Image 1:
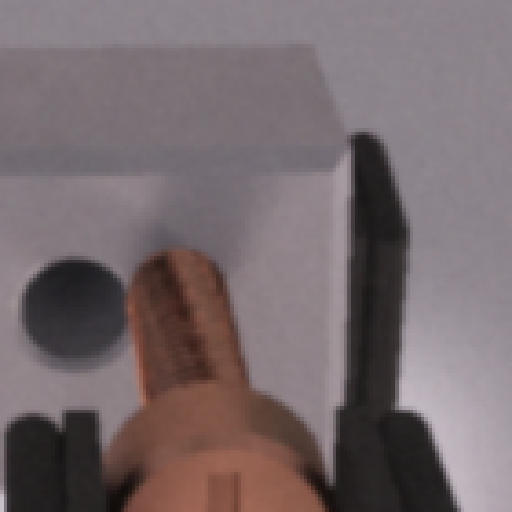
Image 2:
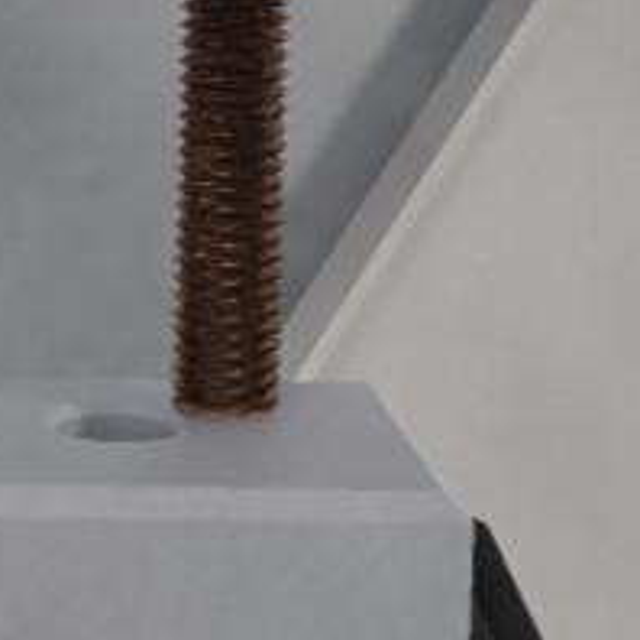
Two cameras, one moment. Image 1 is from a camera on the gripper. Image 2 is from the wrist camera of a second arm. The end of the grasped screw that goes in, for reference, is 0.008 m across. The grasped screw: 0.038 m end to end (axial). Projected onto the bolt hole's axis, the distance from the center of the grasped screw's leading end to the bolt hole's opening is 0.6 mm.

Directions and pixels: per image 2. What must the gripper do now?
Move the grasped screw 8 mm left and 3 mm towards the camera. Then slide it straight in.
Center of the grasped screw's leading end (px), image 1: [177, 291]
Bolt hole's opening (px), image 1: [75, 313]
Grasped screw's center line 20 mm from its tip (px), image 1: [198, 413]
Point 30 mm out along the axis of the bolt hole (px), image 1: [90, 510]
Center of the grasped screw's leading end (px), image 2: [224, 406]
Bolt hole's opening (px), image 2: [115, 421]
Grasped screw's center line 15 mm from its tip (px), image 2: [229, 197]
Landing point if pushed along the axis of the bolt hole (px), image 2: [224, 414]
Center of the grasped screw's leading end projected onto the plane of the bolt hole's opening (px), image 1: [176, 288]
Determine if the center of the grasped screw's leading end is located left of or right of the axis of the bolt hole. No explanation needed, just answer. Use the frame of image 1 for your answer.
Right
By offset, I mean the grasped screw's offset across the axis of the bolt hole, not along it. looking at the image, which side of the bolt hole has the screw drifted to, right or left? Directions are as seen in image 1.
right
